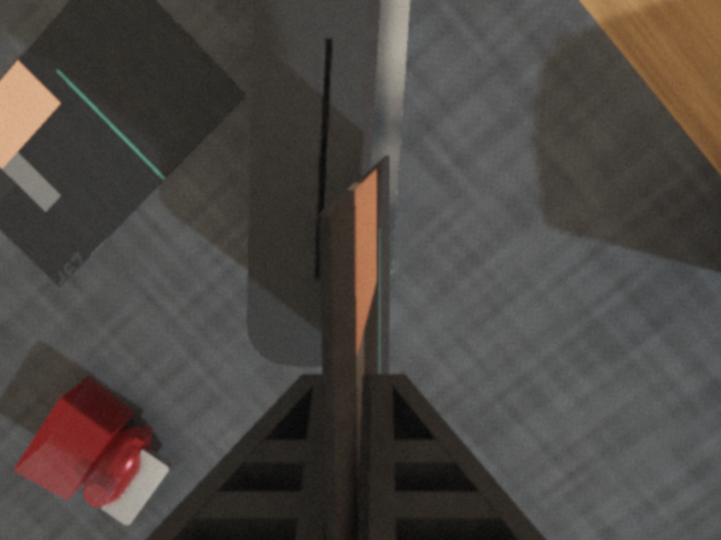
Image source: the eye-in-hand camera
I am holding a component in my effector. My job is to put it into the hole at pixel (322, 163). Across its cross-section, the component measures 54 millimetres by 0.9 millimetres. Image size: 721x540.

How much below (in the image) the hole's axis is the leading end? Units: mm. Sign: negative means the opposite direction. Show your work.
Leading end at [387, 273], hole at [322, 163]
Gap along the axis ≈ 0.8 mm
Pushed straight in, it lands at [387, 272]
Its miss has a component of 107.7 px toward the bottom of the picture
Scale that way ≈ 4.32 px/mm
Offset = 107.7 / 4.32 = 24.9 mm
Answer: 24.9

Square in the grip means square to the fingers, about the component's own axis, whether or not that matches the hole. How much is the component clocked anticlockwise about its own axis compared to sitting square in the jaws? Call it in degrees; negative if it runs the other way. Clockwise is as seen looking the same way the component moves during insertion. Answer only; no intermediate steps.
0

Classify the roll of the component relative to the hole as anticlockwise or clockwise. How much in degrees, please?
3° anticlockwise
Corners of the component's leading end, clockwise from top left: [385, 161], [389, 161], [389, 377], [385, 377]
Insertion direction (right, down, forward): [0.06, -0.17, 0.98]
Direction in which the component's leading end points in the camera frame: [0.07, -0.17, 0.98]
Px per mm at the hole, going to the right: 4.4
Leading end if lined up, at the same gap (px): [322, 164]
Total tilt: 0°
